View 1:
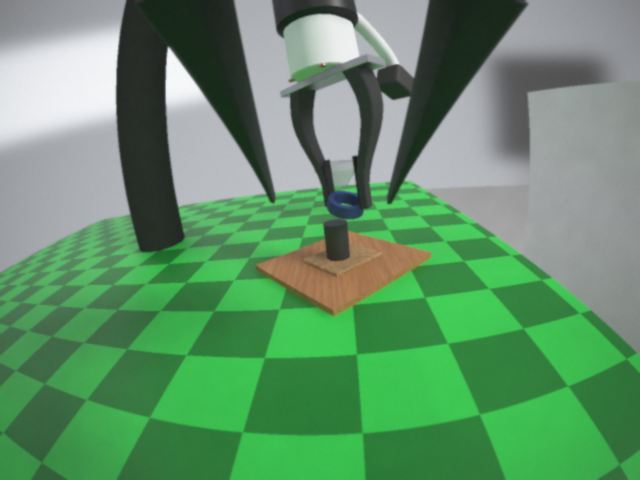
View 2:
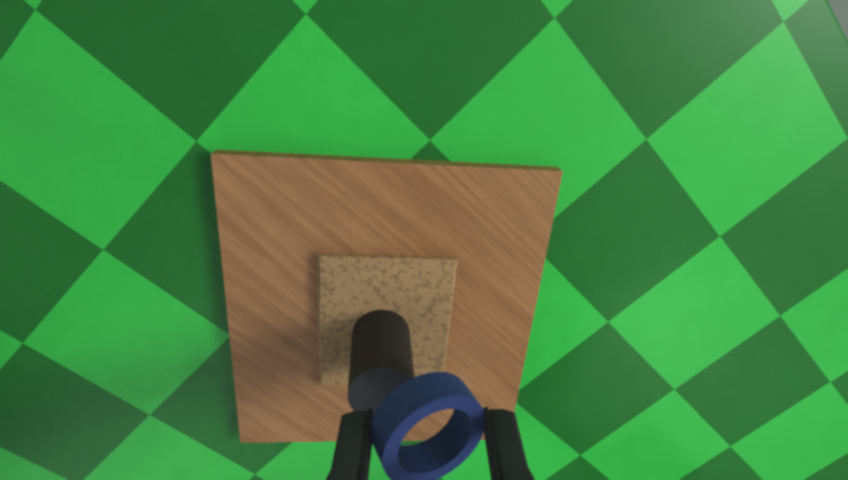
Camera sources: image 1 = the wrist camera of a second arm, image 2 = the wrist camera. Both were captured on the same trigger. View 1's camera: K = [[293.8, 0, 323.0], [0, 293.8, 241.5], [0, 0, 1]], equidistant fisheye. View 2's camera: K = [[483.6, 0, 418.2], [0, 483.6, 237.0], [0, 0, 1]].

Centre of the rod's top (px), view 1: (335, 222)
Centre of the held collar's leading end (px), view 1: (345, 210)
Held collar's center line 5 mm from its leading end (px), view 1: (346, 204)
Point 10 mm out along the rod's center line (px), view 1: (334, 210)
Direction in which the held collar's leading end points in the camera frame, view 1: [-0.10, 0.81, 0.58]
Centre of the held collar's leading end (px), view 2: (420, 415)
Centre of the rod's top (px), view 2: (382, 395)
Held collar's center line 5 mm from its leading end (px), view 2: (428, 428)
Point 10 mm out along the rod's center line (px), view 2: (382, 421)
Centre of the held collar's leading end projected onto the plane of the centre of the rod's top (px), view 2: (417, 386)
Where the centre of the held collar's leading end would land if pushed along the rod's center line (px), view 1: (346, 223)

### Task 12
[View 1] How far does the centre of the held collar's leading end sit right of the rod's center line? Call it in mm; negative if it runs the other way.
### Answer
9.0

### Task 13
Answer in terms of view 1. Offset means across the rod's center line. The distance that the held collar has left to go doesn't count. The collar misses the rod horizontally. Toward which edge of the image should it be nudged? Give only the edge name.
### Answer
left

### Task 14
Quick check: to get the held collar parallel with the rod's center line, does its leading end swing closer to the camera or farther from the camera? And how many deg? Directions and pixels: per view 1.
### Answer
Closer, 16°

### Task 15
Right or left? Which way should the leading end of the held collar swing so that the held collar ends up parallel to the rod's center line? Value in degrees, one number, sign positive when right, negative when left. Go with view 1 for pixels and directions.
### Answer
12

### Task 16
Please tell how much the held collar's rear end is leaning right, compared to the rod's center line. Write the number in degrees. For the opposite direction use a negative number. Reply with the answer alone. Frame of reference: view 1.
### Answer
12

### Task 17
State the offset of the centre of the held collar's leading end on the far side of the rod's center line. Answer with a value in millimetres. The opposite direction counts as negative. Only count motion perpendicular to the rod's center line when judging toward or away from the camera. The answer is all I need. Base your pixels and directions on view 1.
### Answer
-5.4
